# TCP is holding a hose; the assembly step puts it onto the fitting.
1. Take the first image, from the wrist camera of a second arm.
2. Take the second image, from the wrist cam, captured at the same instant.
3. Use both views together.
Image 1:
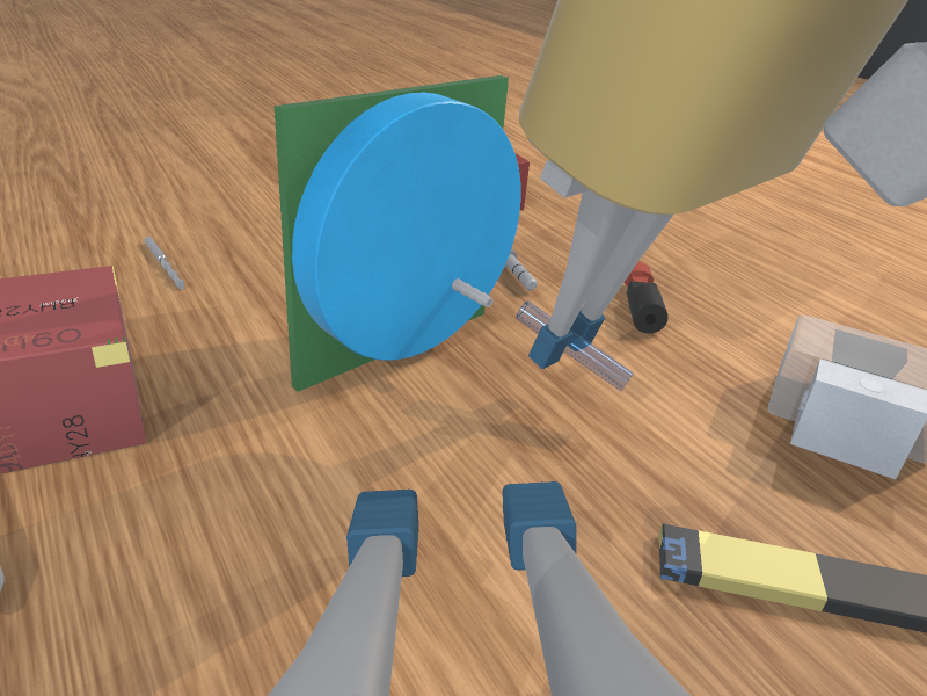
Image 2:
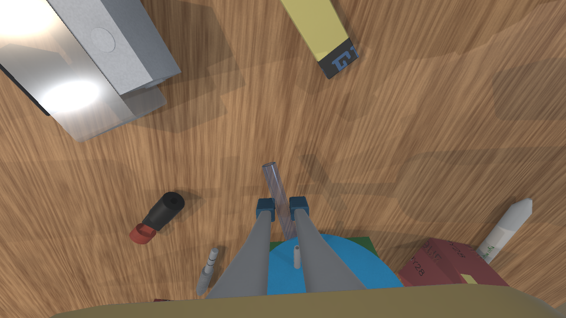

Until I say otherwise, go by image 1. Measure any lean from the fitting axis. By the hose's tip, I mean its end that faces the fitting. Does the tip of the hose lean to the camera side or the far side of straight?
It leans to the camera side, by 21°.

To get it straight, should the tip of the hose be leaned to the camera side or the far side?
Lean it 21° to the far side.

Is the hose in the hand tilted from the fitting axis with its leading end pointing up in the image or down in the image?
up

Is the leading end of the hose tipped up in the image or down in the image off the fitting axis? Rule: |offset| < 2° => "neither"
up

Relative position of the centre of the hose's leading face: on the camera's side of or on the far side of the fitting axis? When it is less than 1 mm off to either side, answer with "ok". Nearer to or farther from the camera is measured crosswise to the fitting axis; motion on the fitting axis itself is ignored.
far side

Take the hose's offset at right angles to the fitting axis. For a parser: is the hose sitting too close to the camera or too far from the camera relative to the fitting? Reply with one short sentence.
It is too far from the camera.

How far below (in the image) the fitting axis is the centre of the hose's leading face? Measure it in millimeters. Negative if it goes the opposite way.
-3.7

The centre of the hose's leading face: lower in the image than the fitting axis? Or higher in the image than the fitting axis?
higher
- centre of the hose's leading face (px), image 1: (522, 309)
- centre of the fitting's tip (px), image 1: (489, 302)
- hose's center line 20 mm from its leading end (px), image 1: (565, 339)
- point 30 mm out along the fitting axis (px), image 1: (548, 335)
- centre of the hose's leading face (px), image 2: (291, 236)
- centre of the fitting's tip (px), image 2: (297, 247)
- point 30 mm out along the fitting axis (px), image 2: (297, 213)
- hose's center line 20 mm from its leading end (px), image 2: (282, 207)
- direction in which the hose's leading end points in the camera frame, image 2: [0.28, 0.94, 0.20]
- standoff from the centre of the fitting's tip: 13.4 mm
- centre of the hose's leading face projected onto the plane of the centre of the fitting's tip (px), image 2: (291, 250)
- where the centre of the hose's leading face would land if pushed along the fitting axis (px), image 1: (496, 295)
